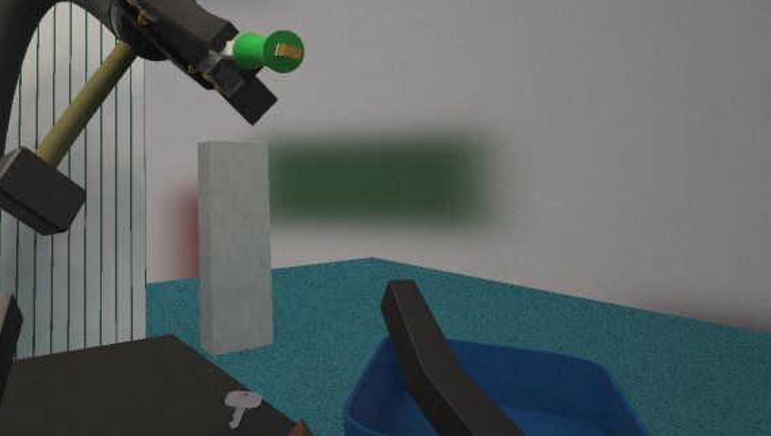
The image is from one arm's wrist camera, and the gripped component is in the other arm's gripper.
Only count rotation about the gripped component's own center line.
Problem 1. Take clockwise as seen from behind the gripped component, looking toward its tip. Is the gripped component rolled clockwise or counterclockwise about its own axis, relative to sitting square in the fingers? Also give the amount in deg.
Clockwise, 31 deg
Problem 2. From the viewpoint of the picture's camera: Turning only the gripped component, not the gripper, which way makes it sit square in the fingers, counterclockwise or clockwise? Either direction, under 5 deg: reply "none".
Clockwise
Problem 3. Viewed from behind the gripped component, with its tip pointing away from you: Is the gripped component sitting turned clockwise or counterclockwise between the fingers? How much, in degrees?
Clockwise, 31 deg
